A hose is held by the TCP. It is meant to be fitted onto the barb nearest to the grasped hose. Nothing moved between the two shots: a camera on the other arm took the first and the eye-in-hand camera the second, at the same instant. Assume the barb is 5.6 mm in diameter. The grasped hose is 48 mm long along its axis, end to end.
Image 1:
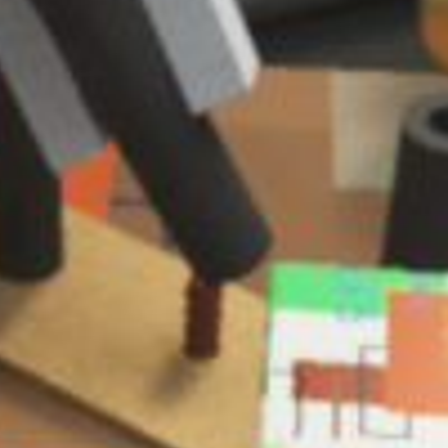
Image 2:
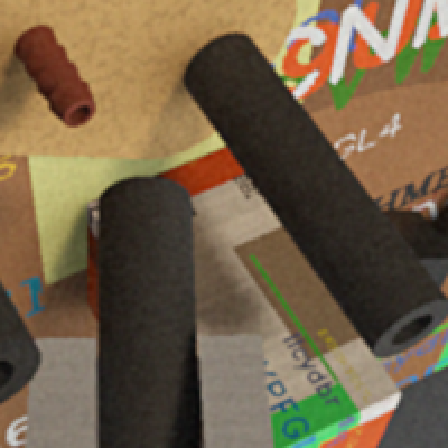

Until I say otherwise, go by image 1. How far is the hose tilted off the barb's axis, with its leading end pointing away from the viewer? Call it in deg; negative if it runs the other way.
3
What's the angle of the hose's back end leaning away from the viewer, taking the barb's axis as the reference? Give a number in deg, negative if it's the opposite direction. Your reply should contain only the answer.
-3
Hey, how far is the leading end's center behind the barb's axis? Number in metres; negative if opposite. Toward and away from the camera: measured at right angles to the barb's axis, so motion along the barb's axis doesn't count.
-0.0077
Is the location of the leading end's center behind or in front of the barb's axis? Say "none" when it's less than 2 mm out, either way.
In front
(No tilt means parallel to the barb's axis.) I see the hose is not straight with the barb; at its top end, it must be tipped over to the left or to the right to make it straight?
It must be tipped to the right.
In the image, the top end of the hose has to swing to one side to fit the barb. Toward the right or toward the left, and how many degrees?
Toward the right, 27°
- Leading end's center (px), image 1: (232, 254)
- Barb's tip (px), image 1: (204, 276)
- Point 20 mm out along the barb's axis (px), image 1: (210, 146)
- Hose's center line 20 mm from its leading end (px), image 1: (163, 131)
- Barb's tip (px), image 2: (80, 114)
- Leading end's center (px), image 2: (144, 200)
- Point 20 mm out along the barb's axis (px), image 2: (161, 240)
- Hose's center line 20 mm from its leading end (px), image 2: (147, 350)
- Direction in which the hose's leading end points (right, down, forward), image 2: [-0.01, -0.91, 0.42]
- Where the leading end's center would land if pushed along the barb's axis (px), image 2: (108, 144)
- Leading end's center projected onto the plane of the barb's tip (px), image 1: (229, 314)
